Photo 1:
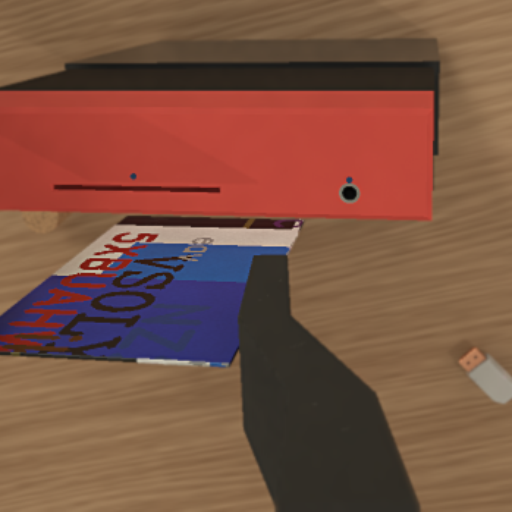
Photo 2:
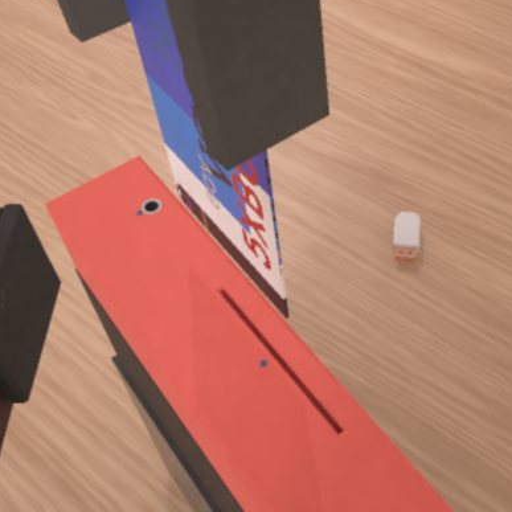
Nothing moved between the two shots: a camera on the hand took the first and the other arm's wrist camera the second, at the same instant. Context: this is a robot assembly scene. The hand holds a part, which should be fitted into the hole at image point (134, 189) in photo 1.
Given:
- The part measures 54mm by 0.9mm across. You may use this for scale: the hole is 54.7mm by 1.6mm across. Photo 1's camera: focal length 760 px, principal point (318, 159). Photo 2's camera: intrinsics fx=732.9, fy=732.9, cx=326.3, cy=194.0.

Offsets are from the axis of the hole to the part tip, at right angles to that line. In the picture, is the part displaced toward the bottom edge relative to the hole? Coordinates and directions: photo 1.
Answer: Yes
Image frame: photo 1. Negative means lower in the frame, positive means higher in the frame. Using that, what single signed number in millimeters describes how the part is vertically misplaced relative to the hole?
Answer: -5.1 mm
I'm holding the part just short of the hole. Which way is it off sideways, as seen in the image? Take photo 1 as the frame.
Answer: Right.
